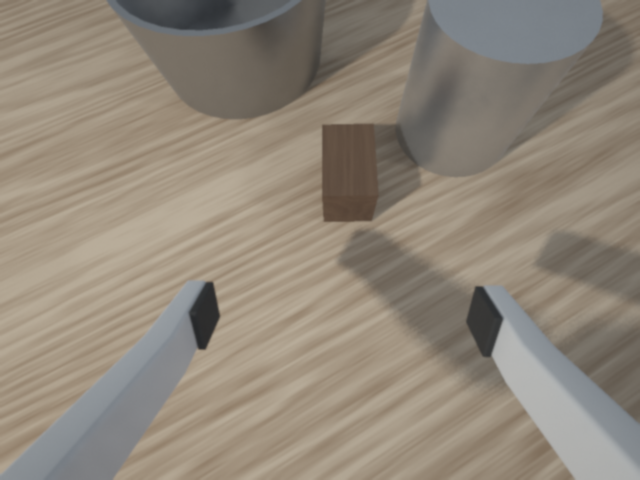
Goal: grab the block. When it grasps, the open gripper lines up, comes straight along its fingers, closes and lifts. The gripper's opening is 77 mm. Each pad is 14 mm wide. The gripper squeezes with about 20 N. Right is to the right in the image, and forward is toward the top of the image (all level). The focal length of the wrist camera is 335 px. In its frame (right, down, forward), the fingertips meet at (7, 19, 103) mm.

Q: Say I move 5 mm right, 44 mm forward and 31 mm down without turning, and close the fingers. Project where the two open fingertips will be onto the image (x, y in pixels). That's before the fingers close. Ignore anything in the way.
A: (261, 214) and (437, 215)

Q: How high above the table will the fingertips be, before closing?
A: 26 mm

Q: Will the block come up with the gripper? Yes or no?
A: No
